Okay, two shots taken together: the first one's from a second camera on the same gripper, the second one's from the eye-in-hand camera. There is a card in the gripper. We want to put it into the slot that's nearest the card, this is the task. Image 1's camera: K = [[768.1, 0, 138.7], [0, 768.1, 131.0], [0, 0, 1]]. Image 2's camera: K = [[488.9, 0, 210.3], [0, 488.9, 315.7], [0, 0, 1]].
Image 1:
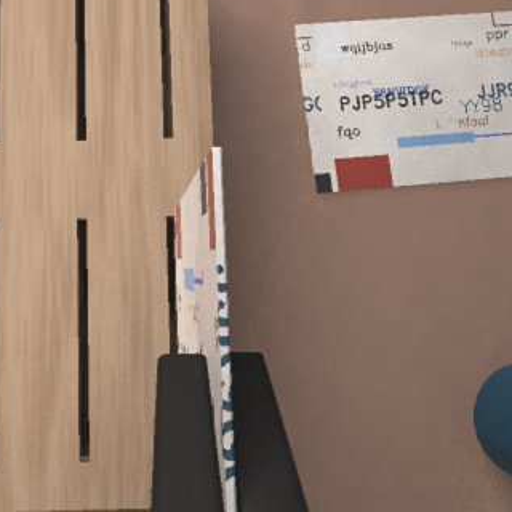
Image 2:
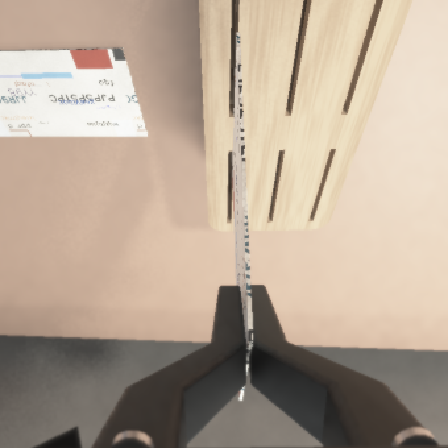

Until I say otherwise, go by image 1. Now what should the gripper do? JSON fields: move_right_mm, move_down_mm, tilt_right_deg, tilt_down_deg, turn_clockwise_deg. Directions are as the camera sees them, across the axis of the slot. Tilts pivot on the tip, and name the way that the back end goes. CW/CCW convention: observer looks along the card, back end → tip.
{"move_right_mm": -0.1, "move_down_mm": 0.1, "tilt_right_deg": 0, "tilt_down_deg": 0, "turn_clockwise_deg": 0}
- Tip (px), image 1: (180, 343)
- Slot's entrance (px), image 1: (174, 334)
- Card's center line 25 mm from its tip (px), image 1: (188, 357)
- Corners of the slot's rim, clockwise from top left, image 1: (165, 216), (175, 216), (183, 460), (173, 460)
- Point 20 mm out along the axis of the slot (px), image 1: (178, 342)
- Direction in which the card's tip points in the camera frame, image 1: [0.00, 0.18, 0.98]
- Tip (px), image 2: (235, 110)
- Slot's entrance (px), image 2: (233, 54)
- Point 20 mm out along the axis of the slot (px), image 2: (235, 100)
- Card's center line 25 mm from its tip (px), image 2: (237, 175)
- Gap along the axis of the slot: 0.0240 m
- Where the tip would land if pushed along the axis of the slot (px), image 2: (233, 54)
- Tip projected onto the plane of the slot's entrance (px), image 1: (175, 334)
